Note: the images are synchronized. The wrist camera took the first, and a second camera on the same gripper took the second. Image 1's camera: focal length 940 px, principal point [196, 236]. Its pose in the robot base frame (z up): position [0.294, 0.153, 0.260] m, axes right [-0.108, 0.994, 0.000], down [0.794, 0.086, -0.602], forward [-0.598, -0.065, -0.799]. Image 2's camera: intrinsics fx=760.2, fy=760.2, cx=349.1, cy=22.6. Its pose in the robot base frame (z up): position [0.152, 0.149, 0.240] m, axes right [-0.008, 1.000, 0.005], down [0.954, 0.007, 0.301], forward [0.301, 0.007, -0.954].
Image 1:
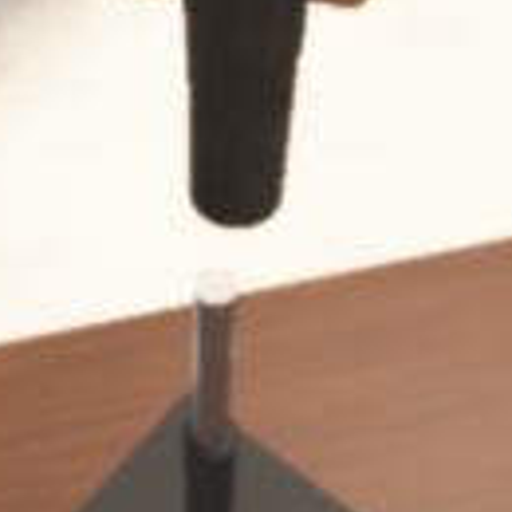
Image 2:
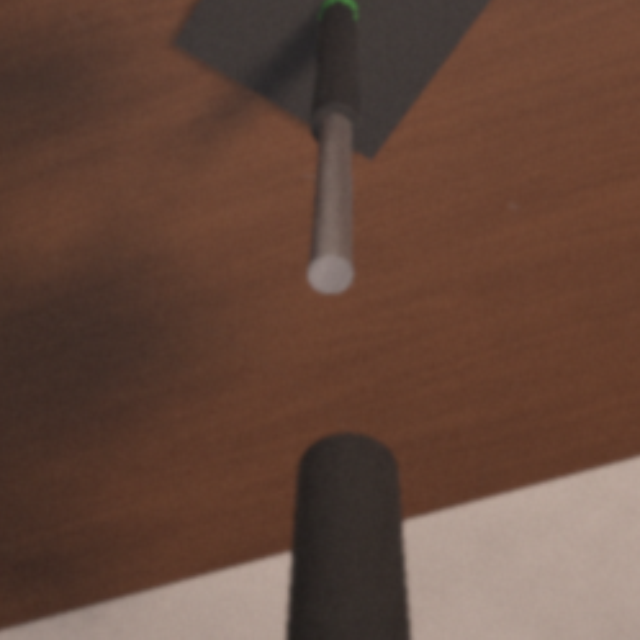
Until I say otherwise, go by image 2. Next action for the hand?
Move the held object 0.0025 m left and 0.0054 m to the near side. Then slide it straight on.
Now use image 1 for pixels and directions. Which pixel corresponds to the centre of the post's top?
[215, 285]
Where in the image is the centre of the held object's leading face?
[235, 193]
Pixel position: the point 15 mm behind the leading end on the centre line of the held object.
[240, 101]
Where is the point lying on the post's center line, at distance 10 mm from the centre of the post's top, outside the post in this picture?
[216, 243]
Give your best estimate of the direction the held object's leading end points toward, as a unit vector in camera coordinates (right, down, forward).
[0.00, 0.60, 0.80]
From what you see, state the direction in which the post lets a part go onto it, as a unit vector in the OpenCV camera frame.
[0.00, 0.60, 0.80]
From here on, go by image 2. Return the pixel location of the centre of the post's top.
[330, 274]
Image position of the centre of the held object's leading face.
[347, 470]
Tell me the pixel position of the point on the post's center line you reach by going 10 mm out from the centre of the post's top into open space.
[329, 322]
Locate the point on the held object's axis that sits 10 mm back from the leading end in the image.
[348, 558]
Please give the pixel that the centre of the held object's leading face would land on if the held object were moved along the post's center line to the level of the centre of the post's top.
[347, 306]
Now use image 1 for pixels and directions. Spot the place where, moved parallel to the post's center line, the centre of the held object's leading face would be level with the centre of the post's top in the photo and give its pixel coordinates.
[229, 319]
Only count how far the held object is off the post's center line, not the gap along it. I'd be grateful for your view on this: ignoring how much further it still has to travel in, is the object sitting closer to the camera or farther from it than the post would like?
closer
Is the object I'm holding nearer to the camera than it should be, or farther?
It's nearer than it should be.
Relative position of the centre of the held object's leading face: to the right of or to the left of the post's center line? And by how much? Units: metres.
0.0021 m right
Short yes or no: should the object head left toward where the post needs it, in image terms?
Yes
